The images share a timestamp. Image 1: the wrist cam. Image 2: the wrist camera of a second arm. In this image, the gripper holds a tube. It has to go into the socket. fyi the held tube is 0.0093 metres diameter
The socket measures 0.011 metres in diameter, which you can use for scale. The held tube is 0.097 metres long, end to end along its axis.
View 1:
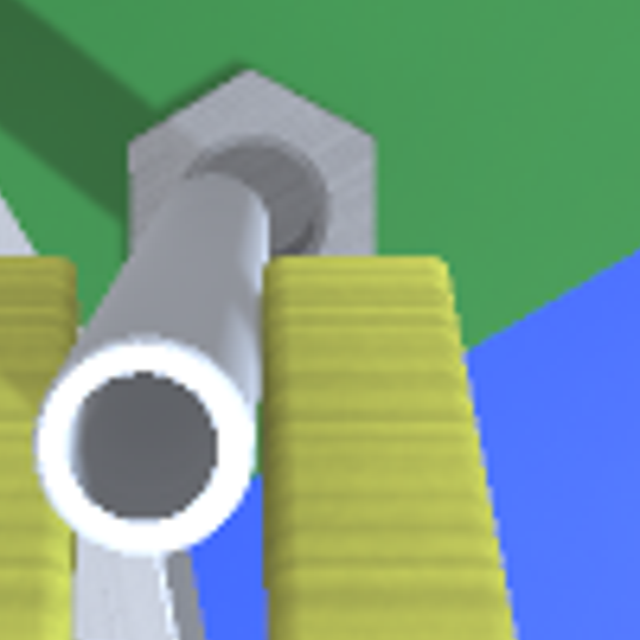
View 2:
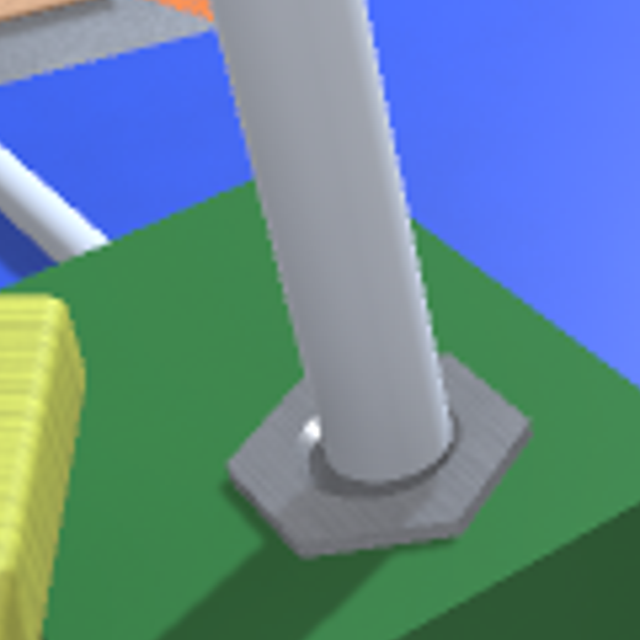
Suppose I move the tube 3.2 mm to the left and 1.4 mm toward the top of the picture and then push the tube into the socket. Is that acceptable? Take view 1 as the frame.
Not yet. That move goes the wrong way. Shift the tube 3.2 mm to the right and 1.4 mm toward the top of the picture. Then slide it straight in.

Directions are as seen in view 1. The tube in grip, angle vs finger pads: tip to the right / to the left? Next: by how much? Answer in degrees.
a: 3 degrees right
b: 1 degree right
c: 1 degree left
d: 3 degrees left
a
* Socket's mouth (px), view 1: (252, 211)
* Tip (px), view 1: (212, 230)
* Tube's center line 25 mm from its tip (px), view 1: (201, 263)
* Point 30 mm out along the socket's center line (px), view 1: (246, 247)
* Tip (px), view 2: (388, 439)
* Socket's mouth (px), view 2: (377, 442)
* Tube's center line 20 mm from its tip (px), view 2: (335, 207)
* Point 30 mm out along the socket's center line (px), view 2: (294, 88)
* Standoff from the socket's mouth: 2.7 mm
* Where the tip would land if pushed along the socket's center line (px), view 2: (394, 467)
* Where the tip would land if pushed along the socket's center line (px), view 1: (213, 227)
